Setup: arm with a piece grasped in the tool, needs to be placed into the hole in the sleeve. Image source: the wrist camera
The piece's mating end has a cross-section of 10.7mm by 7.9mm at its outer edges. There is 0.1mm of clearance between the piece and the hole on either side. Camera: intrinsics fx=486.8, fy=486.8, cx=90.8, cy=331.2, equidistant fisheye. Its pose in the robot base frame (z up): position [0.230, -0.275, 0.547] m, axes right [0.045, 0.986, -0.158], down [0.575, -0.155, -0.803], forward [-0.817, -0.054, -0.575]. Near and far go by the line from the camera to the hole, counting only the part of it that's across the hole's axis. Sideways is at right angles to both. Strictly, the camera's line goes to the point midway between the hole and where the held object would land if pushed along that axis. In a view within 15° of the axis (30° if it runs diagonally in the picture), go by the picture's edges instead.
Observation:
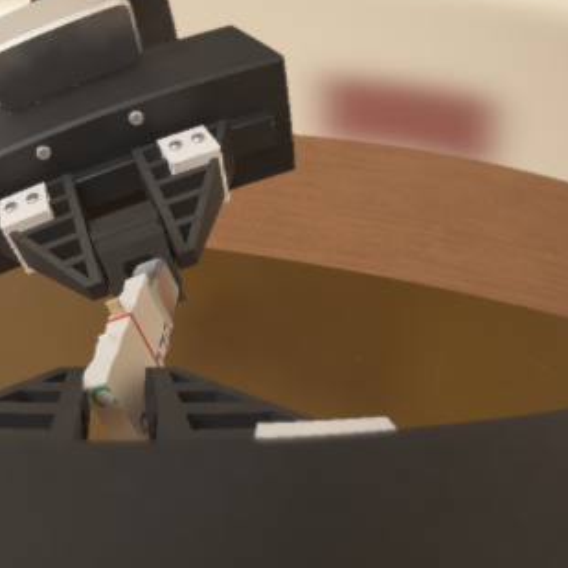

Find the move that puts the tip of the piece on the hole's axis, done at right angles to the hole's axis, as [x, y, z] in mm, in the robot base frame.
[0.4, -2.7, -2.4]
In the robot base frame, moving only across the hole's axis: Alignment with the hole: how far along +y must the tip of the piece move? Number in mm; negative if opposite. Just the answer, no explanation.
-3
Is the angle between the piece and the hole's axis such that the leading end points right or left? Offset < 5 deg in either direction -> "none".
right
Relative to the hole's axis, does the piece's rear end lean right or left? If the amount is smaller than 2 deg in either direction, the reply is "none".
left
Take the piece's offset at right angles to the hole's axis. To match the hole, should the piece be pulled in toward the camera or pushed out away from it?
Pushed out
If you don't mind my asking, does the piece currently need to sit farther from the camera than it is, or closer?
farther
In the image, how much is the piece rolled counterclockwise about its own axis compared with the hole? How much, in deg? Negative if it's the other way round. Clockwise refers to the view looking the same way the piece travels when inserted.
8
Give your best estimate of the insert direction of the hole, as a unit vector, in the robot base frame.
[-0.99, 0.00, -0.17]
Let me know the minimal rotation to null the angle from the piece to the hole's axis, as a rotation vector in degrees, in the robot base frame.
[-3, -5, 17]
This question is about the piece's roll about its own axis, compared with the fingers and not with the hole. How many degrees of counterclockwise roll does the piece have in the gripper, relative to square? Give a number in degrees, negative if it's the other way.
28
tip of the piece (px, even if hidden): [157, 279]
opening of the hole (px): [143, 277]
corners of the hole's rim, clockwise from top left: [122, 264], [151, 253], [164, 290], [135, 300]
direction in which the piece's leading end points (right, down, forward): [0.26, -0.53, 0.81]
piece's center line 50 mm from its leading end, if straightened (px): [202, 387]
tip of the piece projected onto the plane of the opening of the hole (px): [152, 267]
